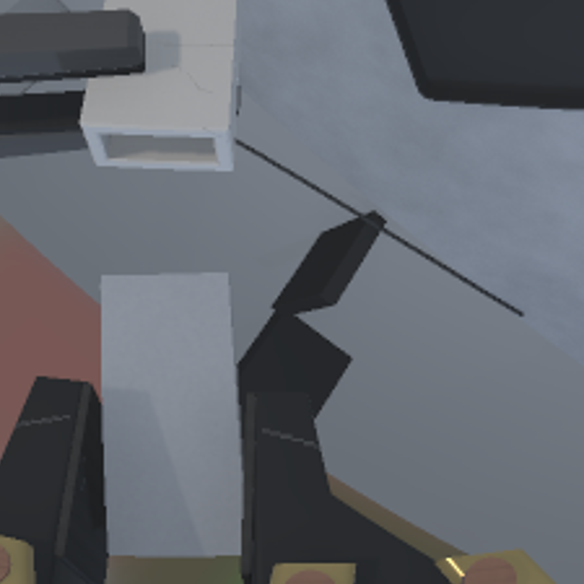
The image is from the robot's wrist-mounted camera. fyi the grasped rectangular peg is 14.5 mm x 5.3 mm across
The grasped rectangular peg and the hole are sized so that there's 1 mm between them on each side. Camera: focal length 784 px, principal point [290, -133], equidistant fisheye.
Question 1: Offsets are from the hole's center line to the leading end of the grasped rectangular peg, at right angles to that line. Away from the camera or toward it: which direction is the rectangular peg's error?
Toward the camera.

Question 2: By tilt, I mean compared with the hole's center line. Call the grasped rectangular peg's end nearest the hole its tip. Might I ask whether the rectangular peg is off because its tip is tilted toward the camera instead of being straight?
Yes

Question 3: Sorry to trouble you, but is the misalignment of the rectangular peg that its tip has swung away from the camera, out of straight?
No

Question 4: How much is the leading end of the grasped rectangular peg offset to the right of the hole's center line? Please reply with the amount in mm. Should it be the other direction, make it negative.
+2.9

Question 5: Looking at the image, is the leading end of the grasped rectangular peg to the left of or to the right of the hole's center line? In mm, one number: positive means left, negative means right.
-2.9

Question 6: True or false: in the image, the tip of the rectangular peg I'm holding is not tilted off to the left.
False

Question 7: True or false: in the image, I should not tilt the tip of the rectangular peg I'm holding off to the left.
True
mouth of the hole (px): [158, 150]
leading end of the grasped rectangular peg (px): [166, 278]
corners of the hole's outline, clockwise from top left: [98, 134], [212, 138], [216, 164], [107, 159]
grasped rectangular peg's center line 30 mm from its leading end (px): [179, 530]
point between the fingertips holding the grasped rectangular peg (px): [178, 422]
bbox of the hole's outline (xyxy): [98, 134, 216, 164]
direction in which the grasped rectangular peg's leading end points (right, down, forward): [-0.08, -0.75, 0.65]
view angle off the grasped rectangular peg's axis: 79°
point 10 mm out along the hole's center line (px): [151, 210]
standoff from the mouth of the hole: 24.7 mm
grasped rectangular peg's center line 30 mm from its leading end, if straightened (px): [147, 530]
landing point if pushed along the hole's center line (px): [183, 107]
